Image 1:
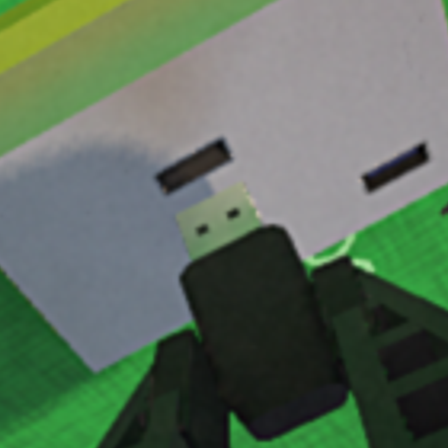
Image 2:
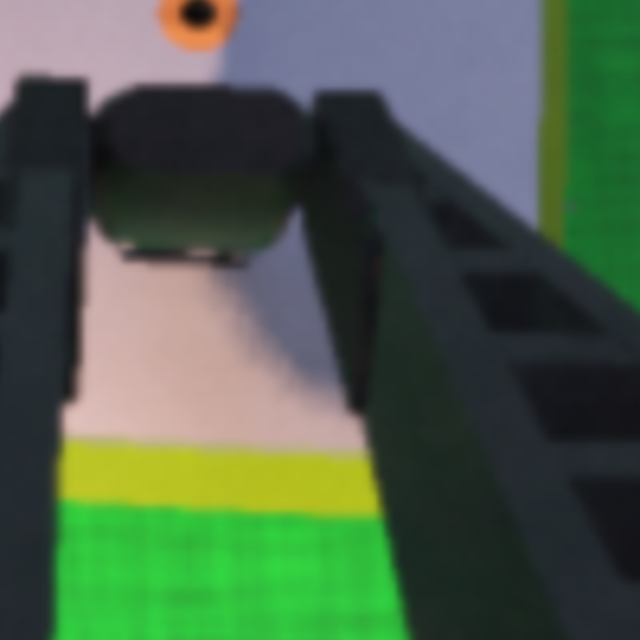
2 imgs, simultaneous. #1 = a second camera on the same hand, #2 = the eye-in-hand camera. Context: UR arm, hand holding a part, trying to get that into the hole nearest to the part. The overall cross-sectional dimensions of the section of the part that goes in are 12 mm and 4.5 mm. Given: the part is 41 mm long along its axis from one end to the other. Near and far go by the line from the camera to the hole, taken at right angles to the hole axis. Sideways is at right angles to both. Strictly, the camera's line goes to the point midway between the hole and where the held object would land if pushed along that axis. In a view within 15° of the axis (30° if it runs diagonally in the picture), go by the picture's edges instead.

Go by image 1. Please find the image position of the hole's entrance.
[193, 167]

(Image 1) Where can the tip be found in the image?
[212, 205]

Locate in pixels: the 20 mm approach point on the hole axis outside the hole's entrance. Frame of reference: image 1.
[233, 246]

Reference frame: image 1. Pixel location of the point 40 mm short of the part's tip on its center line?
[295, 406]

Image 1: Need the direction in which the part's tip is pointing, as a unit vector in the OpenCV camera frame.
[-0.26, -0.73, 0.63]

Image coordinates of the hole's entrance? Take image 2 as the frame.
[186, 235]

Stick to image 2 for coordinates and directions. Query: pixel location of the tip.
[184, 228]

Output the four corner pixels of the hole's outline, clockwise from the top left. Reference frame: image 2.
[126, 207], [249, 213], [247, 263], [123, 257]

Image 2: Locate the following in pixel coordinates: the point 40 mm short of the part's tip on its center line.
[206, 131]

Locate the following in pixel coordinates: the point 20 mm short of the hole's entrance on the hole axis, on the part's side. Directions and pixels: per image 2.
[183, 199]

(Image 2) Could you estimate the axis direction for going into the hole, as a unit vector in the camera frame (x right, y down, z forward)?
[0.08, 0.22, 0.97]

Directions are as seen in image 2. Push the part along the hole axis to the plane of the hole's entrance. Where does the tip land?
[186, 246]

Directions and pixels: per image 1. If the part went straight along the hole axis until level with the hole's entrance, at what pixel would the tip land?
[191, 162]

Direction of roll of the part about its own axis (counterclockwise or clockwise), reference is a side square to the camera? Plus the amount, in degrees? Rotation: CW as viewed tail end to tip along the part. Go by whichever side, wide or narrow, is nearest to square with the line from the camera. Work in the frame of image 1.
counterclockwise, 7°

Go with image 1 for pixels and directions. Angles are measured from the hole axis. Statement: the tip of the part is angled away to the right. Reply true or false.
true

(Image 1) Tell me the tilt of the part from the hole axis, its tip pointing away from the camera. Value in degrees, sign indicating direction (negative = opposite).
-1

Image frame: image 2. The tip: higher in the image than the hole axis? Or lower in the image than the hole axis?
lower

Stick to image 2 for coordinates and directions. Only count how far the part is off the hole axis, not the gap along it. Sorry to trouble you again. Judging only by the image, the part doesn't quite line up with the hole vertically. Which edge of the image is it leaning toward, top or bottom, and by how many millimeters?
Bottom, 1.1 mm

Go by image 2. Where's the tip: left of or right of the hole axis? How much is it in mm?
left, 0.1 mm
